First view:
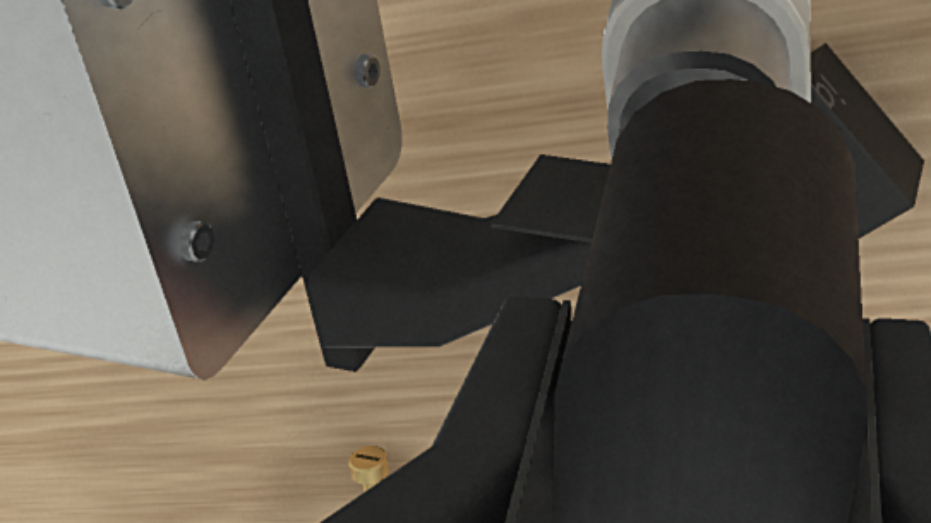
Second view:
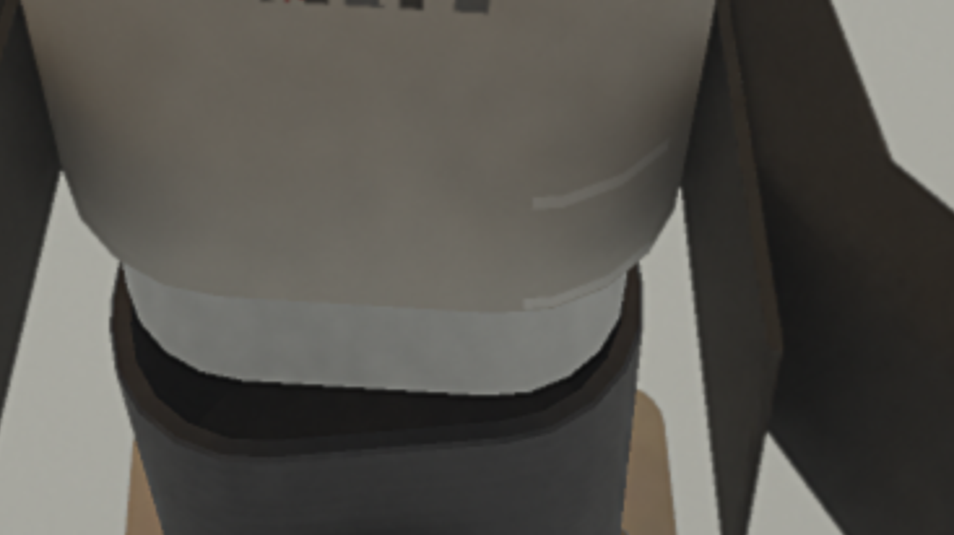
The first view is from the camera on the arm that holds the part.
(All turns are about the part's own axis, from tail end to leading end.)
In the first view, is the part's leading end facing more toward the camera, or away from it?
Away

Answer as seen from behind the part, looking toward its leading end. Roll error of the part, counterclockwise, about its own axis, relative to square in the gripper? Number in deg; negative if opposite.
-3

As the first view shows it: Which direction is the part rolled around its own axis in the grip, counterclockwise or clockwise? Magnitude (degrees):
Clockwise, 3 deg

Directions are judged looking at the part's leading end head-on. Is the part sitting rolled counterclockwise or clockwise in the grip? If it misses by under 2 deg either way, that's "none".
Counterclockwise
